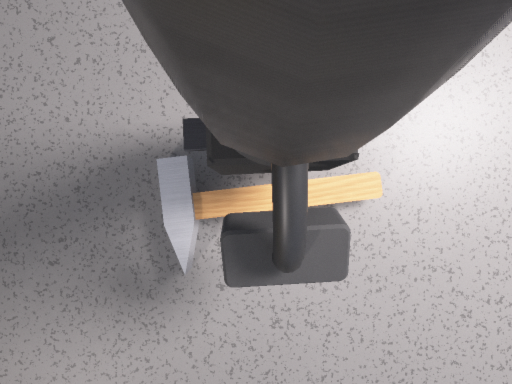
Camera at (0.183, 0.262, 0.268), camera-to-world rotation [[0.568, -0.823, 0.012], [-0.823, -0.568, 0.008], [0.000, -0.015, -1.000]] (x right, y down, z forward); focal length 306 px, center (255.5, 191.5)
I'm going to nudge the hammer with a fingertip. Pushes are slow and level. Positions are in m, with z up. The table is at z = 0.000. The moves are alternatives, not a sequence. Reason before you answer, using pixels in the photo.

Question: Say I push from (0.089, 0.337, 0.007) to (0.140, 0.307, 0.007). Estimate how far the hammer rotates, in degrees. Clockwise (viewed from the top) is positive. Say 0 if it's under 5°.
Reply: Center of mass: (191, 203)
Path: (120, 236) to (183, 207)
The line of the push goes through the center of mass.
That leaves almost no lever to turn it.
Answer: 0

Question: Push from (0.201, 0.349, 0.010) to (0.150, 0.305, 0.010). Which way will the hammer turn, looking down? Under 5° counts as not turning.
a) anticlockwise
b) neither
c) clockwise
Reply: Center of mass: (191, 203)
Path: (183, 120) to (192, 199)
Looking along the push, its line passes 0.001 m left of the center of mass.
That leaves almost no lever to turn it.
Answer: b

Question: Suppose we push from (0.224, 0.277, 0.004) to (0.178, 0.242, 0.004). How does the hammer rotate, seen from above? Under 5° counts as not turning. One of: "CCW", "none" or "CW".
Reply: Center of mass: (191, 203)
Path: (268, 146) to (271, 214)
Looking along the push, its line passes 0.067 m left of the center of mass.
Pushing on the left turns it clockwise.
Answer: CW

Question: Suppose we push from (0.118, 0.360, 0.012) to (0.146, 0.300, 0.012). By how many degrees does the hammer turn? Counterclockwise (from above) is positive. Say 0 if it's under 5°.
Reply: Center of mass: (191, 203)
Path: (116, 193) to (193, 206)
Looking along the push, its line passes 0.003 m right of the center of mass.
That leaves almost no lever to turn it.
Answer: 0
